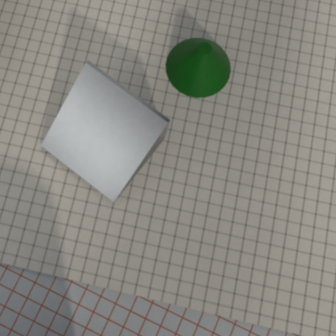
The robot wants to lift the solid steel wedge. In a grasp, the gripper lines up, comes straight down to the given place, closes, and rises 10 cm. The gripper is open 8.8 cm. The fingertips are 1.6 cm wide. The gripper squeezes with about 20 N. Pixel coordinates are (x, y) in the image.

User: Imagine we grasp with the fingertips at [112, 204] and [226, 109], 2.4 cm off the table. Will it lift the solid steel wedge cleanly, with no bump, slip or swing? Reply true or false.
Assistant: false
